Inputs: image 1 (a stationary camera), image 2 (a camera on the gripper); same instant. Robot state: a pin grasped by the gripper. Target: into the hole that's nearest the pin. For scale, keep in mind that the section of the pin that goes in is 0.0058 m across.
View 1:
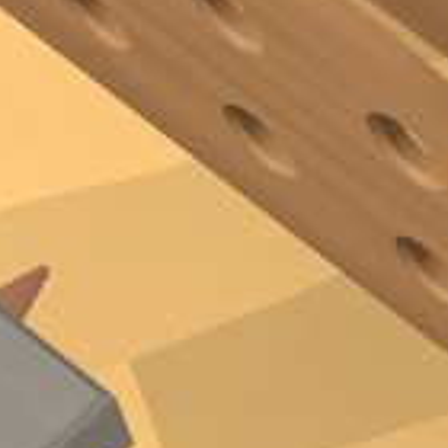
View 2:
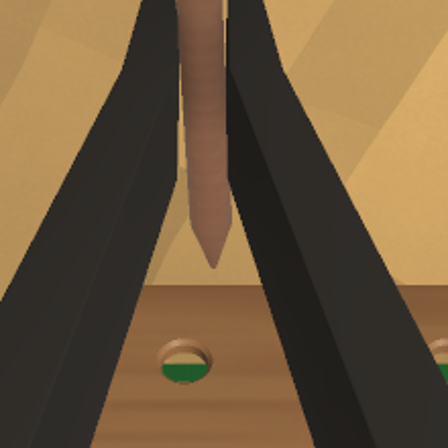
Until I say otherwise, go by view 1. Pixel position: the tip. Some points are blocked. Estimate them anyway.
(46, 268)
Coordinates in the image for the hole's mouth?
(260, 141)
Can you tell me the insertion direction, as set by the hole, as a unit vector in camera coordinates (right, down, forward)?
[0.63, -0.68, 0.36]
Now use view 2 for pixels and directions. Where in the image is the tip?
(213, 266)
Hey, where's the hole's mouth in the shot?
(184, 360)
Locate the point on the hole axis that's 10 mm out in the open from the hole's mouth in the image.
(183, 312)
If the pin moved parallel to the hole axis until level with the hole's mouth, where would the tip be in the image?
(213, 368)
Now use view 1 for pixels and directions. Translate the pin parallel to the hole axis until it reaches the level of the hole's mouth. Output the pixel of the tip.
(221, 104)
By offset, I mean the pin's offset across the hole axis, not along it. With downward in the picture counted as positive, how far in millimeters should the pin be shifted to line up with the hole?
+4 mm
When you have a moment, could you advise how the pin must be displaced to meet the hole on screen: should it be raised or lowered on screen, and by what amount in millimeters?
Lowered, 4 mm
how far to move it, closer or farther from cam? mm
closer, 1 mm
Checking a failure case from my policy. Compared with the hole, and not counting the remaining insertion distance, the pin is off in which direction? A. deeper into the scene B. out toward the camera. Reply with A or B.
A
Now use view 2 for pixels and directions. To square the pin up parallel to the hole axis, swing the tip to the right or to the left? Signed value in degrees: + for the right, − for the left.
-2.5
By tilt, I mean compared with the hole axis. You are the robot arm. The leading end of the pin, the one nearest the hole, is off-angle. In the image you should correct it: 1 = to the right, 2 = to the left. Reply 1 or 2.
2
